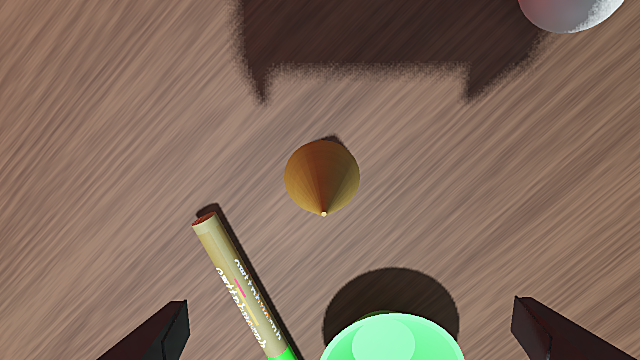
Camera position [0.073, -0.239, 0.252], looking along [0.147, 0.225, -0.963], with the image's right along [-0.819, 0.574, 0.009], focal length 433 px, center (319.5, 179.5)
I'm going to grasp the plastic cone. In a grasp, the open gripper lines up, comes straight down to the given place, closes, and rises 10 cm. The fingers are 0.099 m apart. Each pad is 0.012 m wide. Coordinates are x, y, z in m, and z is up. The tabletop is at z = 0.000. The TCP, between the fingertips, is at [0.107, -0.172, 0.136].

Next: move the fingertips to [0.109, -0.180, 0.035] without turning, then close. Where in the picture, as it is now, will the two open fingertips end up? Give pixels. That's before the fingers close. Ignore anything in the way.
[229, 197] and [417, 195]

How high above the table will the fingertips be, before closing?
0.035 m

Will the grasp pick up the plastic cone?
Yes
